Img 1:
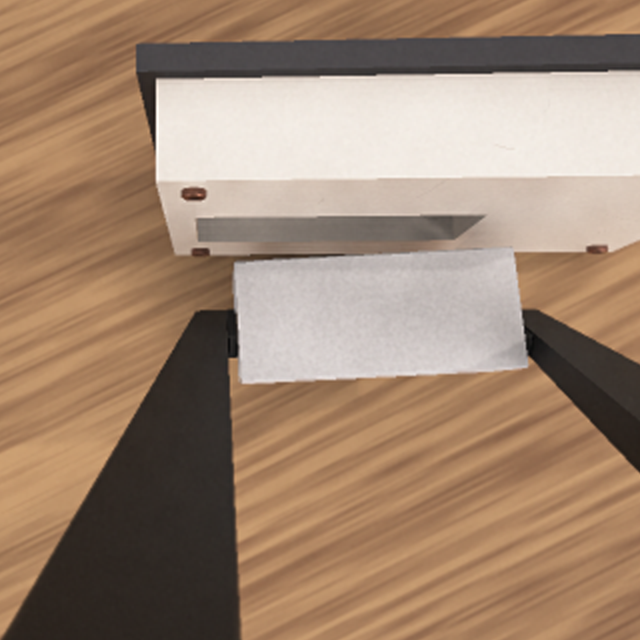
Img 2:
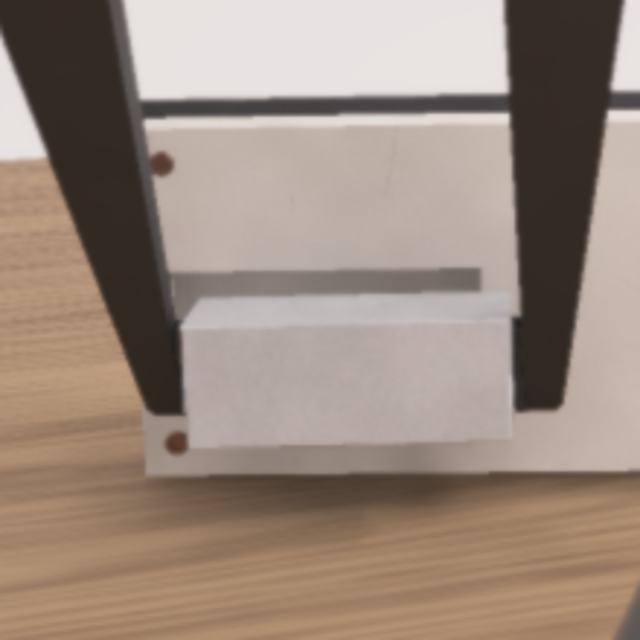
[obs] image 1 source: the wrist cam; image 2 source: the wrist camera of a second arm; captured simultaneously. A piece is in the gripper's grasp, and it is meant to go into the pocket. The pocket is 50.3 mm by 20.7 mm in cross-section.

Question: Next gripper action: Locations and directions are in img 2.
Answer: Tilt the piece's rear end 3 degrees left, pivoting on its leading end. Move the piece 5.9 mm left and 1.8 mm up in the image. Then slide it straight in.
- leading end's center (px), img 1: [363, 262]
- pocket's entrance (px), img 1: [332, 229]
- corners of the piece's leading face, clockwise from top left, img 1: [234, 261], [513, 245], [479, 263], [232, 277]
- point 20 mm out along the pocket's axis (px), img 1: [336, 337]
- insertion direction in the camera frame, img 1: [0.00, -0.98, 0.21]
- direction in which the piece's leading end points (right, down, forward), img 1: [-0.05, -0.98, 0.19]
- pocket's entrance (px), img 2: [325, 333]
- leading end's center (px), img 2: [358, 352]
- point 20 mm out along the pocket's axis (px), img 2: [307, 360]
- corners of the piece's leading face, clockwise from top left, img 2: [200, 297], [510, 290], [513, 406], [207, 414]
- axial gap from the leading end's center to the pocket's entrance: 5.9 mm
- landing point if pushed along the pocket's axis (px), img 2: [362, 344]
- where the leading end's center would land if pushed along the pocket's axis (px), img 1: [362, 231]
